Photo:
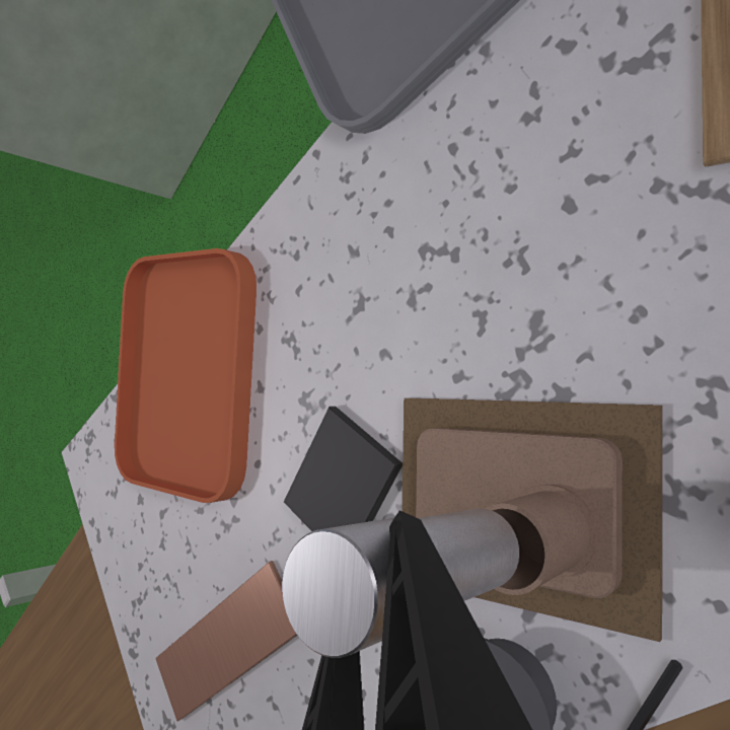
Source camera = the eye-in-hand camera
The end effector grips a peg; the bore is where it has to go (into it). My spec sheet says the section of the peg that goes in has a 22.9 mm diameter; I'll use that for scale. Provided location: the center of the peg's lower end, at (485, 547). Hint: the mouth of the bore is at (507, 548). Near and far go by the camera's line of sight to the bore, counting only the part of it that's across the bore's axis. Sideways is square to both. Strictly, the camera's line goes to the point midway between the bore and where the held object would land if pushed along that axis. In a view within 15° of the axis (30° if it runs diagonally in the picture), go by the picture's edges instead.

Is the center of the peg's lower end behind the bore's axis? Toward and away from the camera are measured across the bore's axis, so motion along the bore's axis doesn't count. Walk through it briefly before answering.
Tip at (485, 547), bore at (507, 548)
Gap along the axis ≈ 10.2 mm
Pushed straight in, it lands at (500, 541)
Its miss has a component of 2.7 px away from the viewer
Scale that way ≈ 2.86 px/mm
Offset = 2.7 / 2.86 = 0.9 mm
Final answer: Yes
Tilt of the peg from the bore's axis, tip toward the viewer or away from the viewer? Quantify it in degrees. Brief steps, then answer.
If it were straight, the peg would be seen about 30° from end-on
It's seen about 27° from end-on
Its rear end leans 30 - 27 = 3° toward the viewer, so its tip points away from the viewer
Final answer: 3° away
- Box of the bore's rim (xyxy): [472, 508, 544, 589]
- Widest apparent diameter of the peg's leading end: 67 px
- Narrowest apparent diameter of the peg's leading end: 57 px
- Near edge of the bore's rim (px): (540, 535)
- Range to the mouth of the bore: 20.8 cm
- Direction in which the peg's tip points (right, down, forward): [0.58, 0.10, 0.81]
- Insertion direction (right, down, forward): [0.61, 0.04, 0.79]
